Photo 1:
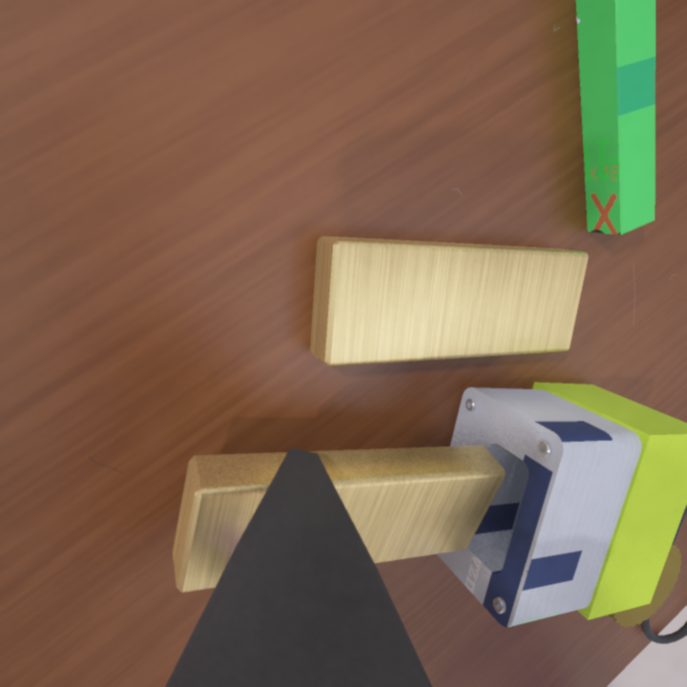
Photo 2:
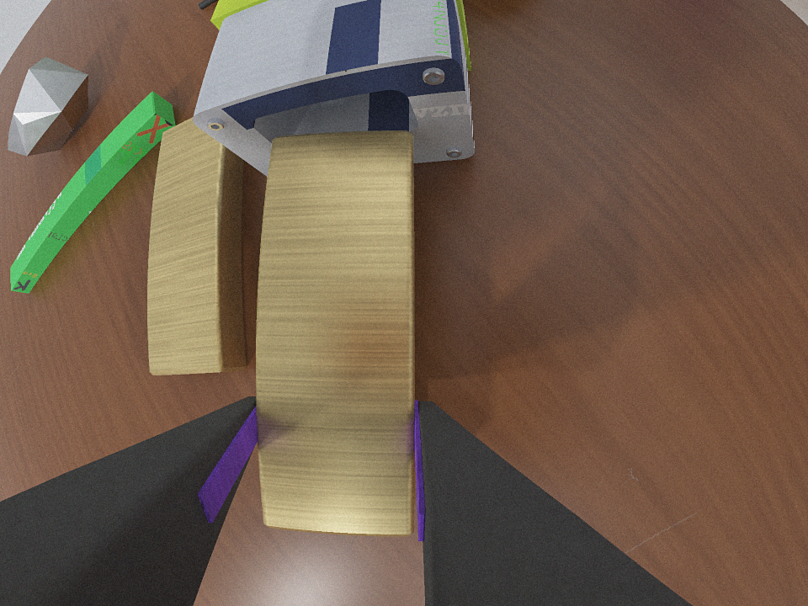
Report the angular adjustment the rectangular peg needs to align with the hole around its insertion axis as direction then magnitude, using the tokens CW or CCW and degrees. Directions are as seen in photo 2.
CCW 13
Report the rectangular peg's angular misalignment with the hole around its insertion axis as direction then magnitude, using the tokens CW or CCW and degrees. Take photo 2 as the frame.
CW 13
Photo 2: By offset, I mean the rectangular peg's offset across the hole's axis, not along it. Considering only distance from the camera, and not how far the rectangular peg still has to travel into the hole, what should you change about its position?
Move it closer to the camera
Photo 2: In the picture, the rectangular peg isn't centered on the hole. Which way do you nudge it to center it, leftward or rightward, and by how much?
Leftward, 2.9 mm
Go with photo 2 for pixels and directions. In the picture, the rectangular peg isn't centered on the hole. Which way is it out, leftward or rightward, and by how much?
Rightward, 2.9 mm
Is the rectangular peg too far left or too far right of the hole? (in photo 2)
right
